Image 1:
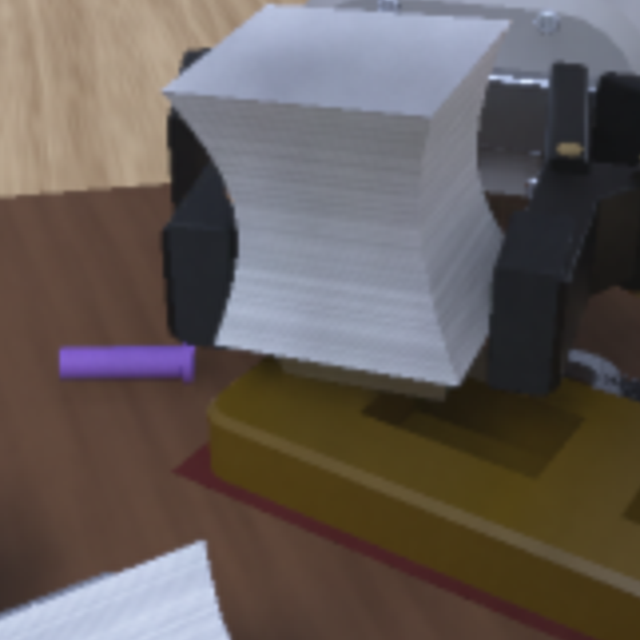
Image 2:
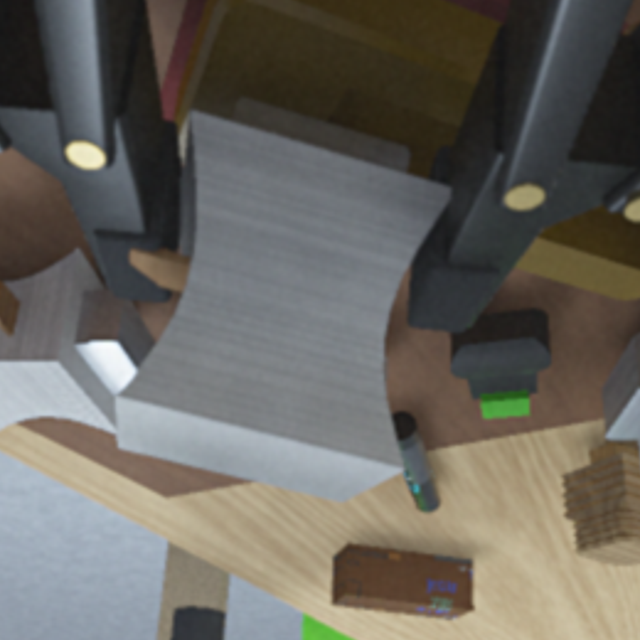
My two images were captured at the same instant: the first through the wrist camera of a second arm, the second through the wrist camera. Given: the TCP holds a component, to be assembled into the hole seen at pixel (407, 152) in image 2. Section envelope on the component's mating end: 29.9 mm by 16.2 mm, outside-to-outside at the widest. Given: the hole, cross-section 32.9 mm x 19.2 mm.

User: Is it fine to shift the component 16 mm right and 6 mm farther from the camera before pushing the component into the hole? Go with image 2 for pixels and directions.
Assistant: No. Swing the component's back end 6° right and 4° closer to the camera, pivoting on its tip. Twist it 8° clockwise, as seen from its back end. Then make that move, and slide it straight in.
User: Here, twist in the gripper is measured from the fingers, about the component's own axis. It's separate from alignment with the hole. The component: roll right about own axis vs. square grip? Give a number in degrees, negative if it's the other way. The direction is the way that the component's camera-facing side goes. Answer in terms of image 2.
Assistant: +9
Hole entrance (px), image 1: (472, 415)
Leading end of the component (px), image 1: (381, 359)
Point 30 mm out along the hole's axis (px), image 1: (481, 259)
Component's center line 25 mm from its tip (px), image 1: (365, 235)
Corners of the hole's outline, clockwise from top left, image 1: (359, 413), (417, 358), (586, 417), (536, 480)
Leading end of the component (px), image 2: (314, 149)
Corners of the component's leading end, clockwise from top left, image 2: (242, 97), (406, 146), (377, 195), (230, 152)
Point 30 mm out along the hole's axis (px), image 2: (397, 300)
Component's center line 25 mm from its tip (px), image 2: (285, 279)
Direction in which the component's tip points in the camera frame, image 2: [0.21, -0.96, 0.19]
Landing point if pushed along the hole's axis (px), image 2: (317, 125)
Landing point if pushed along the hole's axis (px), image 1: (381, 384)
